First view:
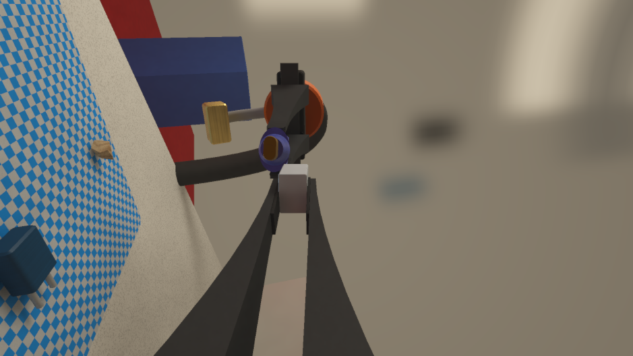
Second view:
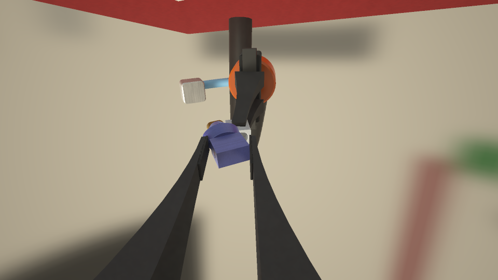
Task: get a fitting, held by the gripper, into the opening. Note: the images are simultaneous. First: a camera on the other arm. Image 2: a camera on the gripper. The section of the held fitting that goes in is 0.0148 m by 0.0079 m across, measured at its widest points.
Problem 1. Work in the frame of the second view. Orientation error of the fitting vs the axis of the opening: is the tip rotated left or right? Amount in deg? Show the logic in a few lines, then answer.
Tip at [214, 124]
50 mm back along its center line: [233, 155]
If it were straight, that would be at [216, 157]
The difference has a component of 16.4 px right
At about 1.5 px/mm, that's 16.4 / 1.5 = 10.9 mm
Its back end leans asin(10.9 / 50) = 13° that way, so its tip points left
Answer: Left, 13 degrees

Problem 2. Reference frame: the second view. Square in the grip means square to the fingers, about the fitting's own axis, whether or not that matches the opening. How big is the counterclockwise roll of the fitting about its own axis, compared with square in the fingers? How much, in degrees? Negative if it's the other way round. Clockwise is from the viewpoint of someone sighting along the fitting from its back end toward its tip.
3

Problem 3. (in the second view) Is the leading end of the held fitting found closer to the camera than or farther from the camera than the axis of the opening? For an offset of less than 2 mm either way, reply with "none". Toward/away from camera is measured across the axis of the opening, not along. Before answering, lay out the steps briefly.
The second view: tip at [214, 124], opening at [239, 137]
The first view: tip at [269, 148], opening at [296, 181]
Let g be the gap along the axis, d the offset away from the second view's camera, and s the offset to the right in the second view
s ≈ -19.0 mm
In the second view it looks -15.4 mm out along the axis: 0.5 g + 0.86 d + 0.08 s = -15.4
In the first view it looks -19.9 mm across the axis (right is positive): 0.99 d + 0.16 s = -19.9
Solving: g = 1.5 mm, d = -17.0 mm
Answer: Closer

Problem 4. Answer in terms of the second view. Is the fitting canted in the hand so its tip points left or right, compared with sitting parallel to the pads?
Left

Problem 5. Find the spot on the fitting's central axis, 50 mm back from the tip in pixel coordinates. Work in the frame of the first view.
[279, 151]

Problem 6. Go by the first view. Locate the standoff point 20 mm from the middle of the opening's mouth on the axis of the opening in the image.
[298, 173]

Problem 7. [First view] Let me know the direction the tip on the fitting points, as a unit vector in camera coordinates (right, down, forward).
[0.00, 0.04, -1.00]

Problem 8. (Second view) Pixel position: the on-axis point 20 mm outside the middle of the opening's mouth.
[241, 149]

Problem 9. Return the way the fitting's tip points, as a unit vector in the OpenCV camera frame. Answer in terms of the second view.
[-0.37, -0.46, 0.81]

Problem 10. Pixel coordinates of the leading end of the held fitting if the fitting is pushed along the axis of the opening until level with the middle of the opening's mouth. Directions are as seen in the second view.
[214, 124]

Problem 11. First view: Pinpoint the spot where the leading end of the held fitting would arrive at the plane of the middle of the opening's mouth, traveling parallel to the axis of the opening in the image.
[269, 148]

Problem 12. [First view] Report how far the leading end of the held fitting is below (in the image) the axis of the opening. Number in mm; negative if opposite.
-20.4

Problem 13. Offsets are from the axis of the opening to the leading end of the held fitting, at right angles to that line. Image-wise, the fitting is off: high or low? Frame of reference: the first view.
High
